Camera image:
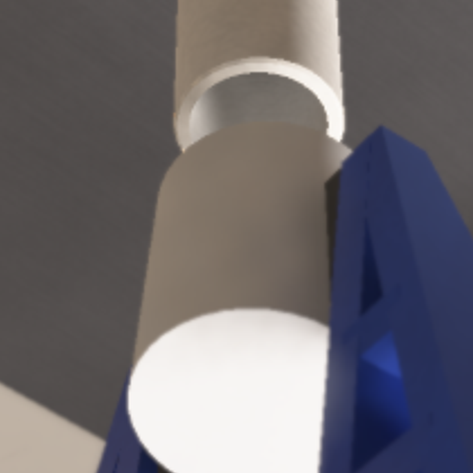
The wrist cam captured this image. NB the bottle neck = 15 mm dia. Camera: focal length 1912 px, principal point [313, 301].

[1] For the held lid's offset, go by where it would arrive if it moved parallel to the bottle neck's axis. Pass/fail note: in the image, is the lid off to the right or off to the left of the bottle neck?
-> Off to the right
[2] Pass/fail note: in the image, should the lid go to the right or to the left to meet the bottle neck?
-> To the left
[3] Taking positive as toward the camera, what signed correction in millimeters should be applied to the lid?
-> -1 mm
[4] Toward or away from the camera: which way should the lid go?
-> Away from the camera
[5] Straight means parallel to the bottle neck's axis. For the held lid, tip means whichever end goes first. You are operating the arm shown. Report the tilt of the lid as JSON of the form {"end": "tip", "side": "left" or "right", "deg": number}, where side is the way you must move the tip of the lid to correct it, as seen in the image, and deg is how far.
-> {"end": "tip", "side": "left", "deg": 3}
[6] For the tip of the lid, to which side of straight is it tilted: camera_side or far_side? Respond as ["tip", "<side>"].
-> ["tip", "far_side"]
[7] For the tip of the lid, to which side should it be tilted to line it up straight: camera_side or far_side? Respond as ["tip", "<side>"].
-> ["tip", "camera_side"]
